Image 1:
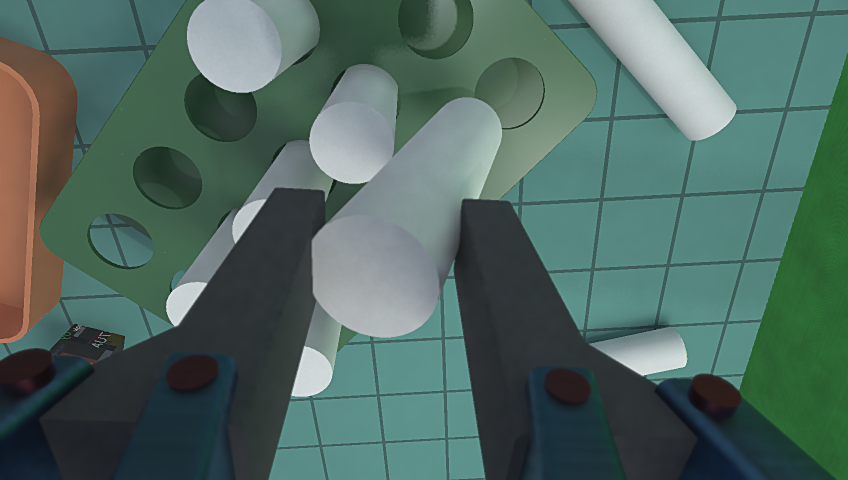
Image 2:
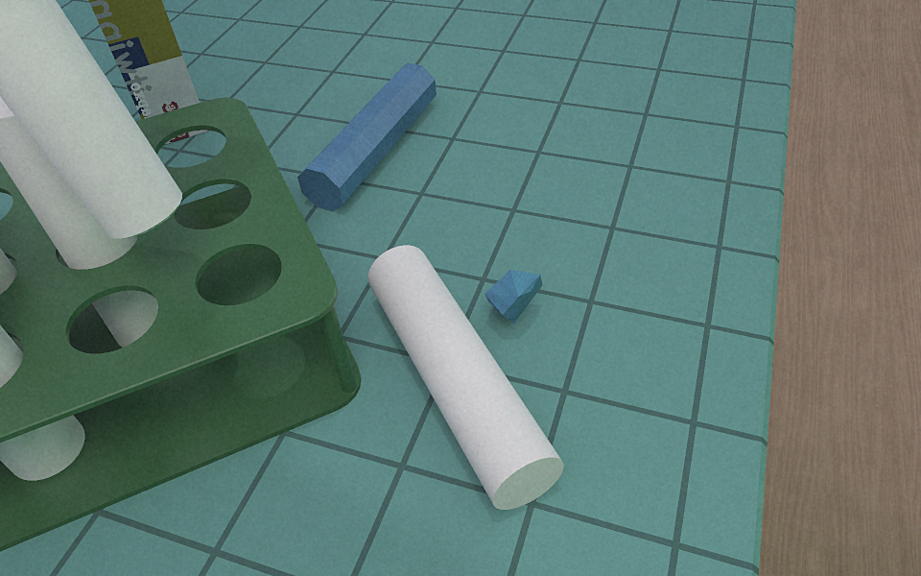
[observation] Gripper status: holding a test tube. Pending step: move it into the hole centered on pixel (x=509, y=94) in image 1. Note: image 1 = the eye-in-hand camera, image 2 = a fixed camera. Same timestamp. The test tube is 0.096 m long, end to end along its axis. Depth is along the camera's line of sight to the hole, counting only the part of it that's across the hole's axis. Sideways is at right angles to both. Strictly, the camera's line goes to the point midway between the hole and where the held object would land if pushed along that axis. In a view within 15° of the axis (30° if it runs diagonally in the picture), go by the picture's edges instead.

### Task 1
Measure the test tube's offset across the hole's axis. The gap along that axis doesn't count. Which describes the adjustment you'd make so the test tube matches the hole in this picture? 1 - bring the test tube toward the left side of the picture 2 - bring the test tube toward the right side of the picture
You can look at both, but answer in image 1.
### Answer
2
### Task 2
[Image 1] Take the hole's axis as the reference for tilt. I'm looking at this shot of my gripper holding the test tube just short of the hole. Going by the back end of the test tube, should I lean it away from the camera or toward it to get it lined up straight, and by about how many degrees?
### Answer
Away from the camera, 10°
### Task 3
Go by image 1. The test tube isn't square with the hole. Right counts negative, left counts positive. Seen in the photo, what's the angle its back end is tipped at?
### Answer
12°
